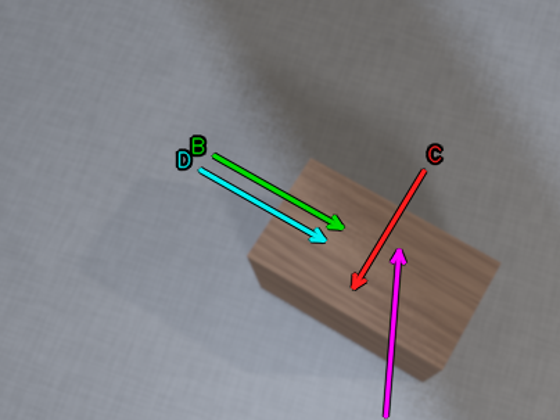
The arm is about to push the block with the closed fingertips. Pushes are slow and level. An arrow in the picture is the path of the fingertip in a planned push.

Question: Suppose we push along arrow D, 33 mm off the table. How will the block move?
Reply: It slides along with almost no turn.
